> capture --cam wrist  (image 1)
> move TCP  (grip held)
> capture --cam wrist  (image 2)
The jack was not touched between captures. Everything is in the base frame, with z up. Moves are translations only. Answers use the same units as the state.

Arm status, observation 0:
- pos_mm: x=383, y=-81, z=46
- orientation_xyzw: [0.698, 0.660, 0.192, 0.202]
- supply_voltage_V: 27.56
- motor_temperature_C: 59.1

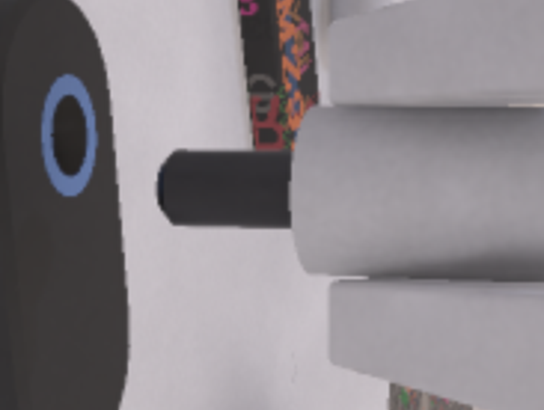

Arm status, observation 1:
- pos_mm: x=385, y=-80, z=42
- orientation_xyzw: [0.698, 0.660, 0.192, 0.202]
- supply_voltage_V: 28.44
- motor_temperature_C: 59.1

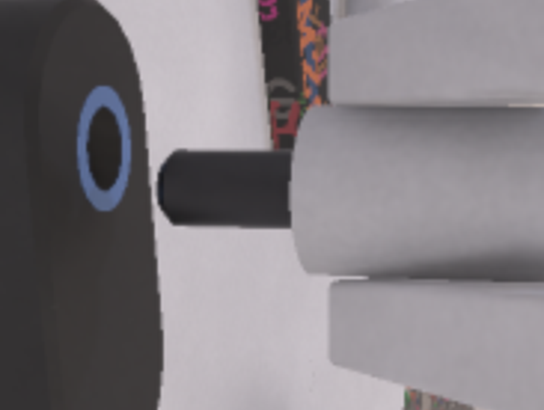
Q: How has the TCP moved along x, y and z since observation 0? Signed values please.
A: x=2, y=1, z=-4

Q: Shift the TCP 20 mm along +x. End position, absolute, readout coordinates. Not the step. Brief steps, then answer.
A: Now at x=385, y=-80, z=42
Move by x=20, y=0, z=0
x: 385 + 20 = 405
y: -80 + 0 = -80
z: 42 + 0 = 42
So: x=405, y=-80, z=42
